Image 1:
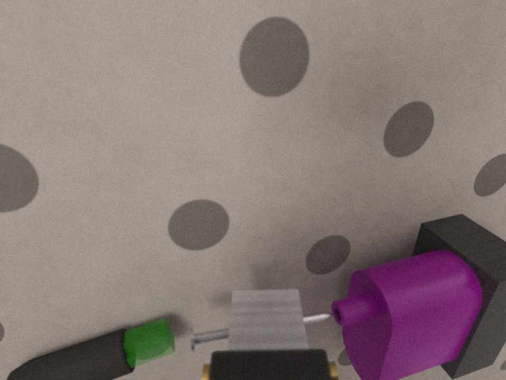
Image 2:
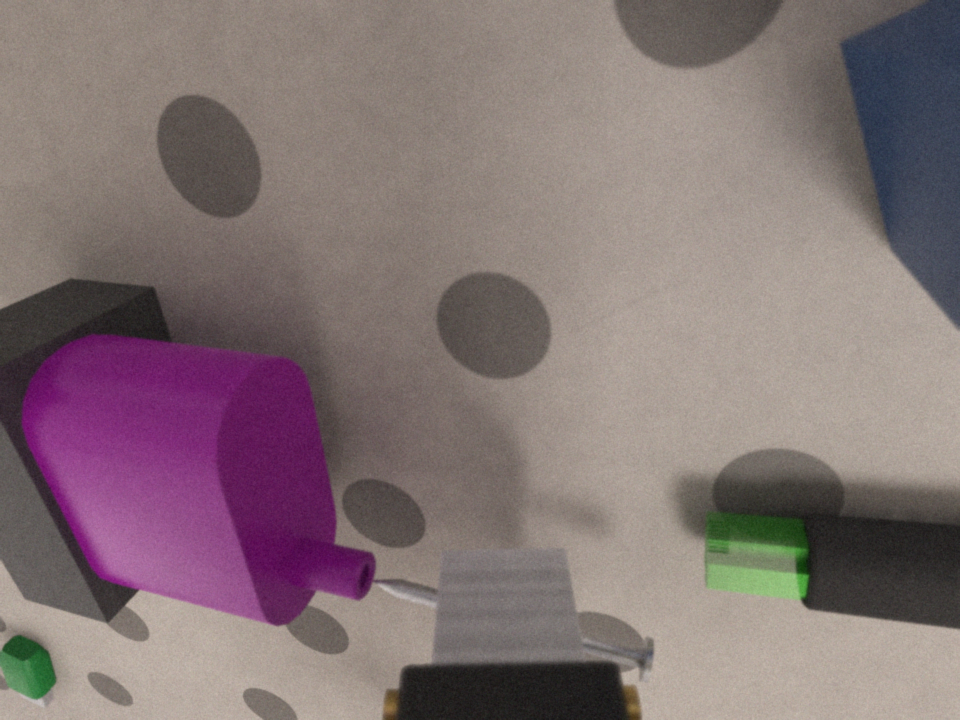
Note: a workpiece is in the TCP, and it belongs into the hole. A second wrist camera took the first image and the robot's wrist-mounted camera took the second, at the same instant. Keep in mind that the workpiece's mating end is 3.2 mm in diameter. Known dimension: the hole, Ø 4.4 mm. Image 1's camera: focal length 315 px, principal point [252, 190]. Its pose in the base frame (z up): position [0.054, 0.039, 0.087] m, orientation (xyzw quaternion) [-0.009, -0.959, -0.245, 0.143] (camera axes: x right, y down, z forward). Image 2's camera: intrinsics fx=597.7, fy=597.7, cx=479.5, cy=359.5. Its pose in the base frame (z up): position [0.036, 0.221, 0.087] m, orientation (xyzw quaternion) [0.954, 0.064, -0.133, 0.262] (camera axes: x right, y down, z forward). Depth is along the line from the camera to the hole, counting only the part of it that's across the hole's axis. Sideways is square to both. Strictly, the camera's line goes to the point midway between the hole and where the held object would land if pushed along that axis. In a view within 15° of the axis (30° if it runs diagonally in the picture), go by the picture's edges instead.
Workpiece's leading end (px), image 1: [333, 314]
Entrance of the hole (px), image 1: [336, 313]
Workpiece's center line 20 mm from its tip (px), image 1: [280, 324]
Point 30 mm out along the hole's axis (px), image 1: [256, 337]
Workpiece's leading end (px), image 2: [374, 580]
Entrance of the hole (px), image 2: [366, 576]
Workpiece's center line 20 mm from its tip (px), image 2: [478, 611]
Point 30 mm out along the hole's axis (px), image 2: [525, 613]
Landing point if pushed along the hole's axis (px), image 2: [366, 579]
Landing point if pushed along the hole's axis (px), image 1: [337, 313]
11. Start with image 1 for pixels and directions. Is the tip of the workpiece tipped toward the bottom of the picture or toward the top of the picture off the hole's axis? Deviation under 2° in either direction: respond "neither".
Down
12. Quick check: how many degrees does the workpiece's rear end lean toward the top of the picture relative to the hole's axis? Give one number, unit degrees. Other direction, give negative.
5
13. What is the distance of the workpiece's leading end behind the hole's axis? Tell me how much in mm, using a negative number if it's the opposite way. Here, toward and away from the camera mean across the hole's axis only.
-1
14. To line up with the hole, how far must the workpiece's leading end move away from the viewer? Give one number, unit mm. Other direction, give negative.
1
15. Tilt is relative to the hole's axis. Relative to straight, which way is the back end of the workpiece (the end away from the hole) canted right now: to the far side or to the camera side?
Camera side
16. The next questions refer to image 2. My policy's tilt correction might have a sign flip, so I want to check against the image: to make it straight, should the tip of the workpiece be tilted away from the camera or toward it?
The tip should be tilted away from the camera.
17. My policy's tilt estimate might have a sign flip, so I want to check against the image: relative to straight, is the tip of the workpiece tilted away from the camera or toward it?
The tip is tilted toward the camera.
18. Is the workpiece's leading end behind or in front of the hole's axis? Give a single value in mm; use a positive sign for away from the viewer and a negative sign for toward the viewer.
0
